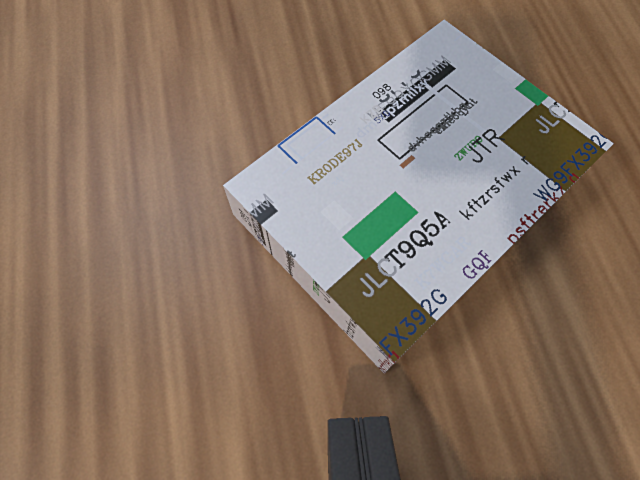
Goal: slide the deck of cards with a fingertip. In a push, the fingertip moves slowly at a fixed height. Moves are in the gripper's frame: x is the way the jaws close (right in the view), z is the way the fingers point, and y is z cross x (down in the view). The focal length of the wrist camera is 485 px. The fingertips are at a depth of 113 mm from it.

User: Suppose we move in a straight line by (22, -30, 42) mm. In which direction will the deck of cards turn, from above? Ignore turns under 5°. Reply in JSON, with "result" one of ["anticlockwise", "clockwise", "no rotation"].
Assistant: {"result": "anticlockwise"}

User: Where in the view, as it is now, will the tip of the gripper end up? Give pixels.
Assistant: (422, 236)

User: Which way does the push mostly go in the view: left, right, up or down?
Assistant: up

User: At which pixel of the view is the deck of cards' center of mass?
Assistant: (416, 180)

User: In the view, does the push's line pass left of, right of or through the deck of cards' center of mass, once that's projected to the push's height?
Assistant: Right of it
